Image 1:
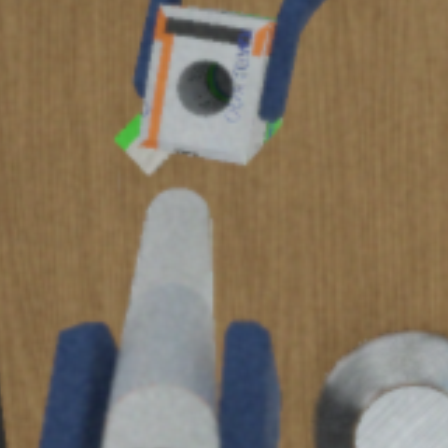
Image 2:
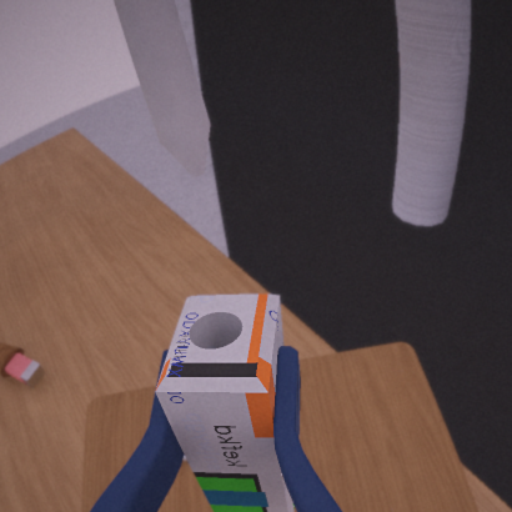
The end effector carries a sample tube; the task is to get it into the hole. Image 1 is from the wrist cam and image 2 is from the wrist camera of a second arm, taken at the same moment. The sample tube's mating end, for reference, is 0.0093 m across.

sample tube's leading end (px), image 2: (198, 174)

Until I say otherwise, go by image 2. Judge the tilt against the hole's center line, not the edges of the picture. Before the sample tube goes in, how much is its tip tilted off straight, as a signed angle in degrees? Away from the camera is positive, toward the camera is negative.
-6.0°

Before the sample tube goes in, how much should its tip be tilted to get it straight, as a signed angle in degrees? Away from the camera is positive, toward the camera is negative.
+6.0°

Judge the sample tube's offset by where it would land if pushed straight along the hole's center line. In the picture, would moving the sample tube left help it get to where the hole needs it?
Yes

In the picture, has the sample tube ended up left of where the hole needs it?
No
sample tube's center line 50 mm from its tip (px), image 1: (169, 330)
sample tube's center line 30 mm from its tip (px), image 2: (149, 19)
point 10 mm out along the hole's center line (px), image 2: (205, 285)

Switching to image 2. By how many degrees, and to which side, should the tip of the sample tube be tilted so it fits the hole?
8.8° to the left

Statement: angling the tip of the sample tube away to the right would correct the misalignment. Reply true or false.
false
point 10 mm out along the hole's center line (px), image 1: (194, 92)
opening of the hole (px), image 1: (205, 88)
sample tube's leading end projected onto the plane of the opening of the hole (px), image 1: (205, 179)

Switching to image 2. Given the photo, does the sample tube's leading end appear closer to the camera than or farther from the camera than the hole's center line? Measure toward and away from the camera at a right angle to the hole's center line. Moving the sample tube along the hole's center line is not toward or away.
farther

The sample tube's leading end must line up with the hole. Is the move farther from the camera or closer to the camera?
closer
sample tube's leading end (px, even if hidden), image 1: (179, 204)
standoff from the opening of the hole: 23.7 mm
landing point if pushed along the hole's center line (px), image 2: (216, 279)
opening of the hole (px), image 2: (215, 329)
